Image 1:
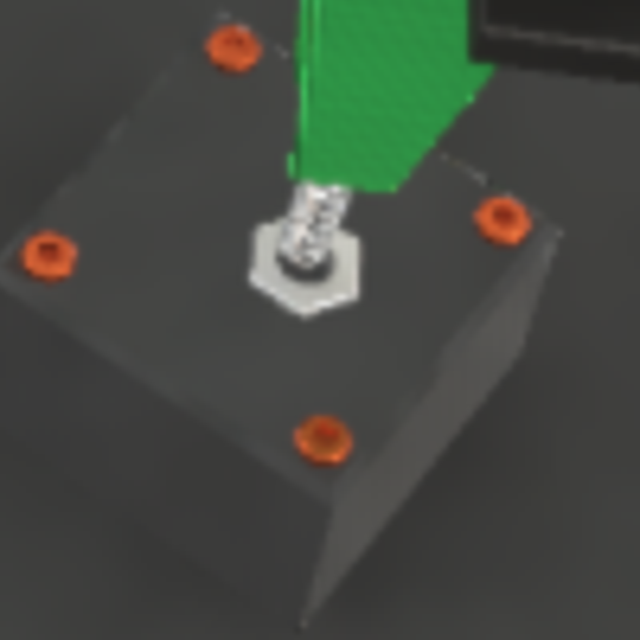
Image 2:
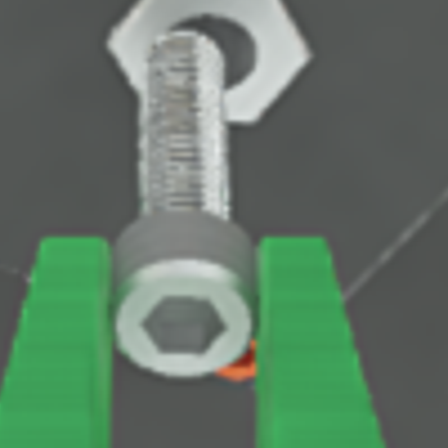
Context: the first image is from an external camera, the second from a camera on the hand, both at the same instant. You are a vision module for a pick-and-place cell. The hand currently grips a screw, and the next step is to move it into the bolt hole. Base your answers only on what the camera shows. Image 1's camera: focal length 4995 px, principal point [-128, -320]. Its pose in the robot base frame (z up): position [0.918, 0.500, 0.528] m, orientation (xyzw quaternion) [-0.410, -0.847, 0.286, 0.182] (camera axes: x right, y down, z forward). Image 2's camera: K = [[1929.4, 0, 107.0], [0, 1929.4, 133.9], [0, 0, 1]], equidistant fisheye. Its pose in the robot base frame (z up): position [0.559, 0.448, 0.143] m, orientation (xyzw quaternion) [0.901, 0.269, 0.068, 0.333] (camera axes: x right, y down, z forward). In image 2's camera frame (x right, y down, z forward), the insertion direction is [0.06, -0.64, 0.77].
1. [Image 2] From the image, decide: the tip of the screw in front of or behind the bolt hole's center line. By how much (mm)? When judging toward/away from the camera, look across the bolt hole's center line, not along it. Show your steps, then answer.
Image 2: leading end at [183, 63], bolt hole at [208, 54]
Image 1: leading end at [302, 244], bolt hole at [306, 259]
Let g be the gap along the axis, d the offset away from image 2's camera, and s the offset to the right in image 2
s ≈ -1.8 mm
In image 2 it looks 0.7 mm out along the axis: 0.61 g + 0.8 d + 0.01 s = 0.7
In image 1 it looks -0.9 mm across the axis (right is positive): -0.98 d + 0.19 s = -0.9
Solving: g = 0.4 mm, d = 0.6 mm
Final answer: Behind, 0.6 mm
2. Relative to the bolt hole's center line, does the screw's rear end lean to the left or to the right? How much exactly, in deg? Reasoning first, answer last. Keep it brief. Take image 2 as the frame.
Leading end at [183, 63]
20 mm back along its center line: [183, 234]
If it were straight, that would be at [175, 252]
The difference has a component of 7.9 px to the right
At about 15.54 px/mm, that's 7.9 / 15.54 = 0.5 mm
Its rear end leans asin(0.5 / 20) = 1° that way, so its leading end points to the left
Final answer: Right, 1 degree
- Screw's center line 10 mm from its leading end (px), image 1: [320, 200]
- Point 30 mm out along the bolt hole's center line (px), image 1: [343, 116]
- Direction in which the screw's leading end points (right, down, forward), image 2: [0.03, -0.58, 0.81]
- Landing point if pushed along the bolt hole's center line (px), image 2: [183, 60]
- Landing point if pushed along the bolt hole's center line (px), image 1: [301, 246]
